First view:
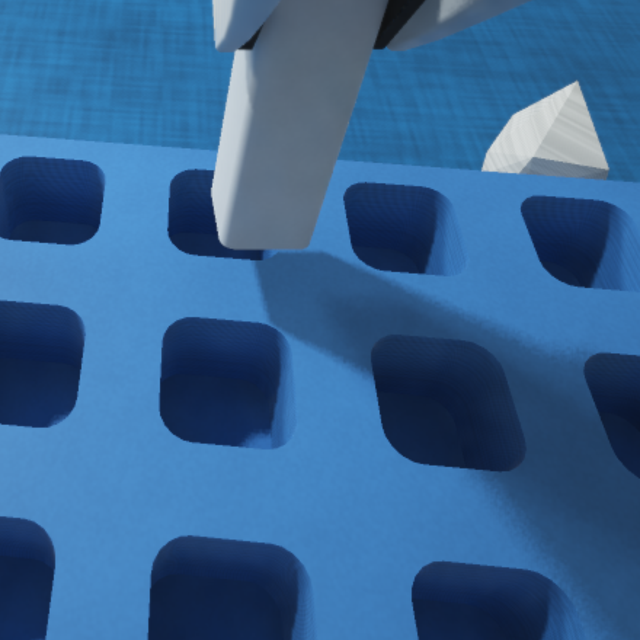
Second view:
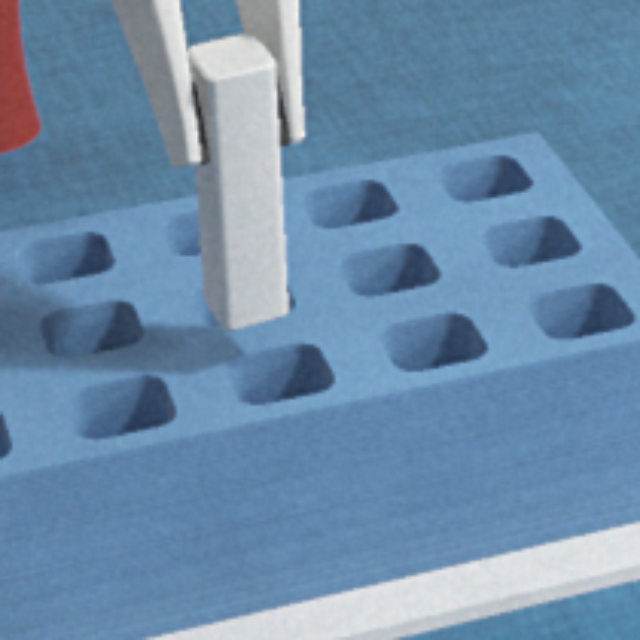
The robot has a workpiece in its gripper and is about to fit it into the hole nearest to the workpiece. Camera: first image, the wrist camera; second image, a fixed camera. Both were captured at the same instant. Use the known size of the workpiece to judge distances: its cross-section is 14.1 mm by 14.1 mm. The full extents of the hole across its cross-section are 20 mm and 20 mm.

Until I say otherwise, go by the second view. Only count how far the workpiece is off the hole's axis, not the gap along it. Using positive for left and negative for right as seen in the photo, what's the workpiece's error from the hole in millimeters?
+5.8 mm

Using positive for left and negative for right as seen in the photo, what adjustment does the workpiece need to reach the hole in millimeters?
-5.8 mm

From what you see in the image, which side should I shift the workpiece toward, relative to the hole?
The right

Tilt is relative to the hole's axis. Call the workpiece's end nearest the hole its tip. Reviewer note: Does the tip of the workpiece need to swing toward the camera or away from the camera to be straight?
The tip needs to swing 5° toward the camera.

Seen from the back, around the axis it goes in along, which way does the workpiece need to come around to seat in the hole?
Clockwise

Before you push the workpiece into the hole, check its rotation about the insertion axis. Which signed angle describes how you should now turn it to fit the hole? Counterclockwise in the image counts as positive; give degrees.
-6°

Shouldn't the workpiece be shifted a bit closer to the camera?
Yes

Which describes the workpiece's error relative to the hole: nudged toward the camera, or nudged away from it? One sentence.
It's nudged away from the camera.
